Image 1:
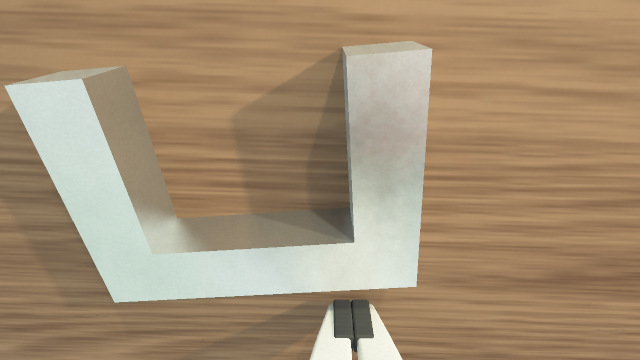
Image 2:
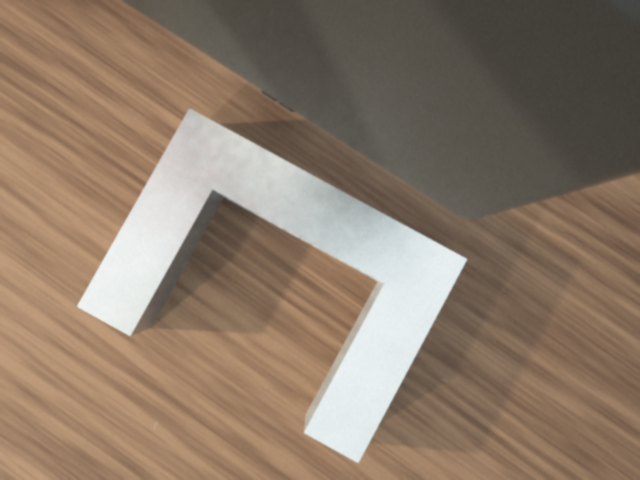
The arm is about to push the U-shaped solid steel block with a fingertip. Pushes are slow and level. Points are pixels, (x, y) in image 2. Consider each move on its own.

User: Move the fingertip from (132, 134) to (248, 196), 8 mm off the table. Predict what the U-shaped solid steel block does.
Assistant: It slides, and turns clockwise by about 10° (seen from above).

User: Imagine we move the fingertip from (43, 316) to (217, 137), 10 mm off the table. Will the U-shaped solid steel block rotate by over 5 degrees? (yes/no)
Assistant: yes

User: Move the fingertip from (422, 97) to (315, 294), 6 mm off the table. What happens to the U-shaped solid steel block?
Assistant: It slides, and turns clockwise by about 20° (seen from above).

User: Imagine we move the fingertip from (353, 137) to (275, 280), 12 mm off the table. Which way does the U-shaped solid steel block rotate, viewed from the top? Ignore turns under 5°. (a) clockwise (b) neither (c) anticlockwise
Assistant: b

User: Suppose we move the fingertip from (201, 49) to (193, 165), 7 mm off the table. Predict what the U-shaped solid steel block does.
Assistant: It slides, and turns counterclockwise by about 15° (seen from above).

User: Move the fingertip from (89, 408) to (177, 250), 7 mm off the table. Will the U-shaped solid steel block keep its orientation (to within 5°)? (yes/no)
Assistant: no

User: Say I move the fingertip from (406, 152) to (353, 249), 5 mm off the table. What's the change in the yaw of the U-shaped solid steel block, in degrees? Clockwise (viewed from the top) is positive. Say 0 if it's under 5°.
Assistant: 11
